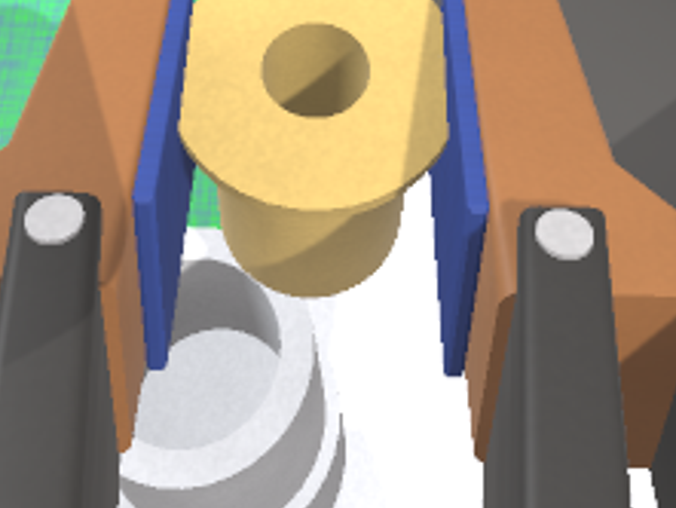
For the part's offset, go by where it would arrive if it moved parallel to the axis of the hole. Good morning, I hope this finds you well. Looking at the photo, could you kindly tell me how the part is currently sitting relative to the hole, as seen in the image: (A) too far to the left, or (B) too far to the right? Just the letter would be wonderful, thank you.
B
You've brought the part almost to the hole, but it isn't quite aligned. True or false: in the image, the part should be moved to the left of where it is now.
True
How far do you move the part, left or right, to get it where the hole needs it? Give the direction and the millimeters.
18.5 mm left
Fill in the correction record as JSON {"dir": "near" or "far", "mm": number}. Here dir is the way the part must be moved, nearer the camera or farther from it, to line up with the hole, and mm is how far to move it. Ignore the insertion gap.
{"dir": "near", "mm": 8.1}
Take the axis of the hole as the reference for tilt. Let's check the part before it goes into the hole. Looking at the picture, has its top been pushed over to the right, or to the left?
Right
